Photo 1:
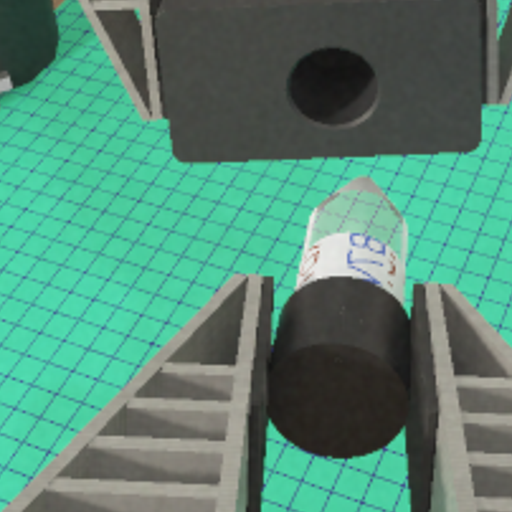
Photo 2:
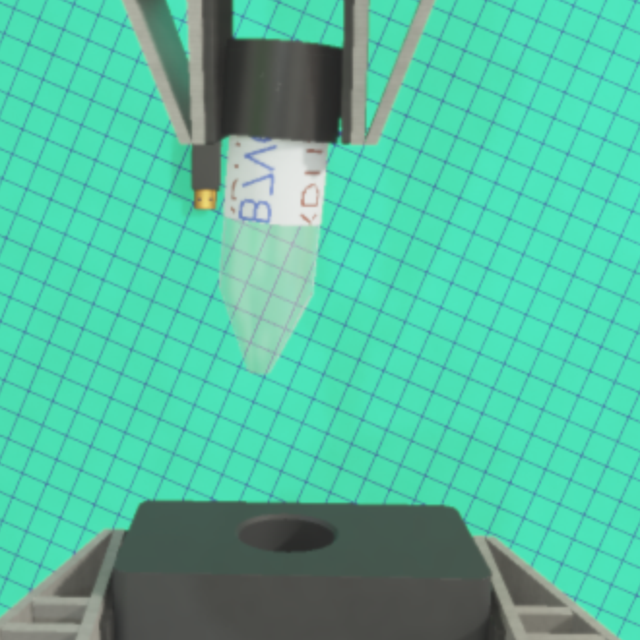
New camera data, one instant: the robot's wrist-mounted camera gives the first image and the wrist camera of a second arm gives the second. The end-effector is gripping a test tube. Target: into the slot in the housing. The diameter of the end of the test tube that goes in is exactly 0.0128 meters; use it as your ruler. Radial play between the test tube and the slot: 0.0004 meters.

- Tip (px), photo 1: (363, 185)
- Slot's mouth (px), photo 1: (333, 89)
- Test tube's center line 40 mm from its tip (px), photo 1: (338, 384)
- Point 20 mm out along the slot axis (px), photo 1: (331, 162)
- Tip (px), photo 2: (258, 371)
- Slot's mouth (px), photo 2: (286, 532)
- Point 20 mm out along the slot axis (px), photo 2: (289, 393)
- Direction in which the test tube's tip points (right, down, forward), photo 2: [-0.08, 0.96, 0.26]
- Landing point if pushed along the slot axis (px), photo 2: (256, 525)
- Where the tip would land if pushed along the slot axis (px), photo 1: (362, 101)
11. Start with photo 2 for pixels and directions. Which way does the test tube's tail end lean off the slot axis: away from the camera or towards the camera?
Towards
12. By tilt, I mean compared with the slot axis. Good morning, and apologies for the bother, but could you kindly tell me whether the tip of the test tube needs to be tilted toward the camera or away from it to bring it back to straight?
Toward
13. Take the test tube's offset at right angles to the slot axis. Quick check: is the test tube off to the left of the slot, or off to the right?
It's off to the left.
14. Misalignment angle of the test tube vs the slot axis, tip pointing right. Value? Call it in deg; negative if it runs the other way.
-4
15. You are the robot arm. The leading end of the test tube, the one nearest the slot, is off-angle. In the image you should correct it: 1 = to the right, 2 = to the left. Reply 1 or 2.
1
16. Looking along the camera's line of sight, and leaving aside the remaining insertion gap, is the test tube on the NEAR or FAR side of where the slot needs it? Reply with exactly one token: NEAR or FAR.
FAR
